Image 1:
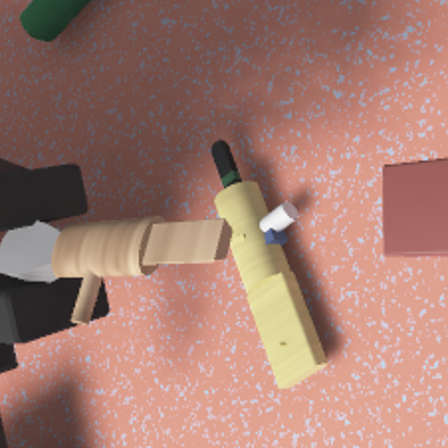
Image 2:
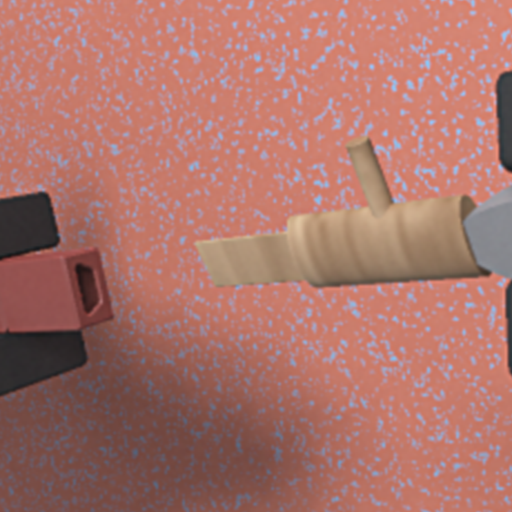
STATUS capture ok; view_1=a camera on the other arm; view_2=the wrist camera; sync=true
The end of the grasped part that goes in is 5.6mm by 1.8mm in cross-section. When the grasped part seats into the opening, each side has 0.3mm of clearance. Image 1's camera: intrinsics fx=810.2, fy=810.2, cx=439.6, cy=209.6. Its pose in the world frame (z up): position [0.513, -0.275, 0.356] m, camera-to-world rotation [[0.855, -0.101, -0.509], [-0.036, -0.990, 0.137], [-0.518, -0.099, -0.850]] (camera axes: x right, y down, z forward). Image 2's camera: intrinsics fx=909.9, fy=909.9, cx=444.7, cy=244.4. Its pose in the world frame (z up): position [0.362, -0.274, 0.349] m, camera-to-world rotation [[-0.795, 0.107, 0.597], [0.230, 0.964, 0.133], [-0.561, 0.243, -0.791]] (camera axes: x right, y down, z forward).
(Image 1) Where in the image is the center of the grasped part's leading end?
(224, 241)
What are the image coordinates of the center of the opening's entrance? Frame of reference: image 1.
(397, 212)
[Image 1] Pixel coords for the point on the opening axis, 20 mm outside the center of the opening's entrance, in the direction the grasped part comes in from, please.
(264, 221)
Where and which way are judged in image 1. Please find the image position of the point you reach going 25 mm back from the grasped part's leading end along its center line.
(101, 248)
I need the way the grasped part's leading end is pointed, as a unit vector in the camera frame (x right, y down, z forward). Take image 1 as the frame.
[0.83, -0.06, -0.56]
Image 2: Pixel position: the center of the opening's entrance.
(89, 287)
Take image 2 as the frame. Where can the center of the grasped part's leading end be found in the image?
(210, 261)
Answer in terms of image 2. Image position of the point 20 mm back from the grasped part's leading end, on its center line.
(354, 247)
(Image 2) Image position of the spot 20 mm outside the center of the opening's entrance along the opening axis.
(200, 279)
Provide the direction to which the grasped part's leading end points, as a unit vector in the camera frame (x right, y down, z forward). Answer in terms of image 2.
[-0.84, 0.07, 0.54]
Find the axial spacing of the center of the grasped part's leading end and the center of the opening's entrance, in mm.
25
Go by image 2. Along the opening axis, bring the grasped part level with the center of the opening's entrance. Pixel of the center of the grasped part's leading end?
(71, 274)
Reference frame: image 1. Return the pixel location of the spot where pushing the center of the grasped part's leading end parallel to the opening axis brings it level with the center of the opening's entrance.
(385, 232)
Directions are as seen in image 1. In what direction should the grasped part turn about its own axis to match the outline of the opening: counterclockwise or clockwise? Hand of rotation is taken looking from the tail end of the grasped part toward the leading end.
clockwise
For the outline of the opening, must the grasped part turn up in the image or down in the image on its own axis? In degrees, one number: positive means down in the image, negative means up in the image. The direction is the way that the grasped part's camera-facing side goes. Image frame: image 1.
17
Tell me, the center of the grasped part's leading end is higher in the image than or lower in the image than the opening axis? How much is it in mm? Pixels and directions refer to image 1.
2 mm lower
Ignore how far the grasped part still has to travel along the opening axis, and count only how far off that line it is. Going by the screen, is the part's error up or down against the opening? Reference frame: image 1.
The error is down on the screen.
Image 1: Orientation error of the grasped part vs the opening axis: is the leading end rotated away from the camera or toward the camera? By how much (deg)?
0°
